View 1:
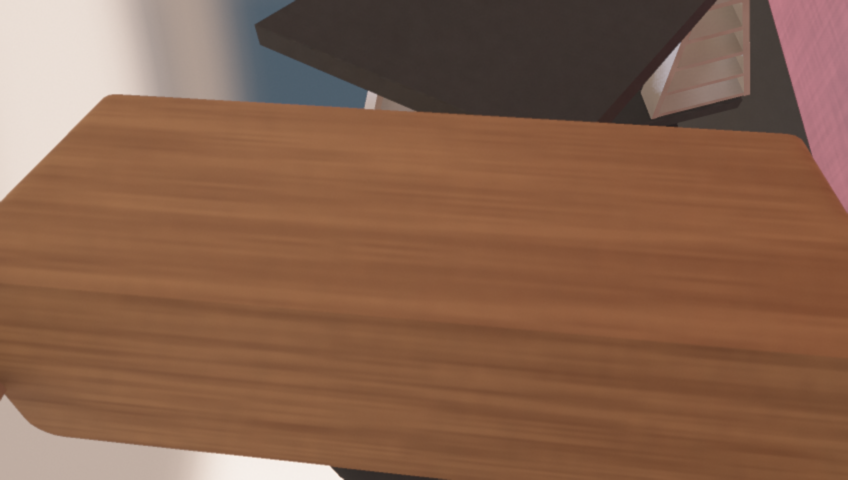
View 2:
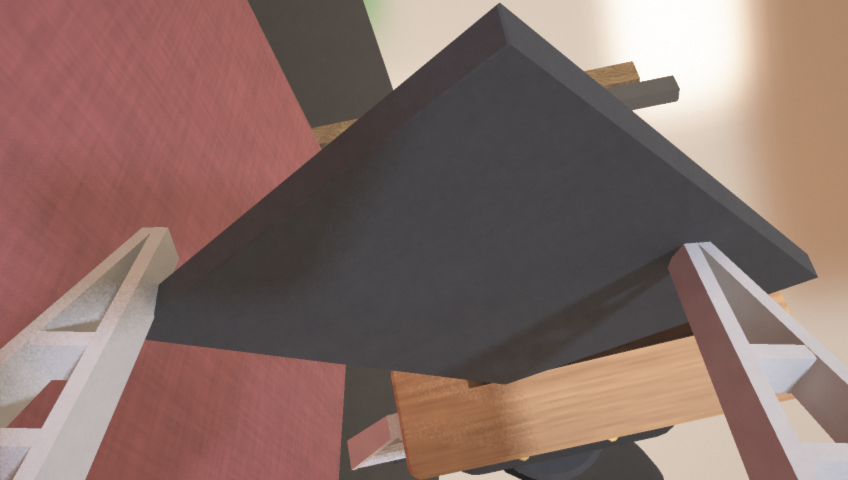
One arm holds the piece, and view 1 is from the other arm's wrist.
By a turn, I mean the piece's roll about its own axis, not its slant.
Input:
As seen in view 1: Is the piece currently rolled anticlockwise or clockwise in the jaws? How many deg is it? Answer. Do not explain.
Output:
Clockwise, 12°
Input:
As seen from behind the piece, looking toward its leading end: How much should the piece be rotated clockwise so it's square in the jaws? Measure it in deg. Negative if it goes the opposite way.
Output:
12
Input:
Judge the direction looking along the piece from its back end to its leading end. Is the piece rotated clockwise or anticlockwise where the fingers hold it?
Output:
Anticlockwise
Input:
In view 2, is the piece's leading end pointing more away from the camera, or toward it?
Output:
Away
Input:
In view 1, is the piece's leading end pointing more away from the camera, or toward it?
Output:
Toward
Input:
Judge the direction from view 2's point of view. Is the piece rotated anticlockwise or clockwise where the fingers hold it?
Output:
Anticlockwise
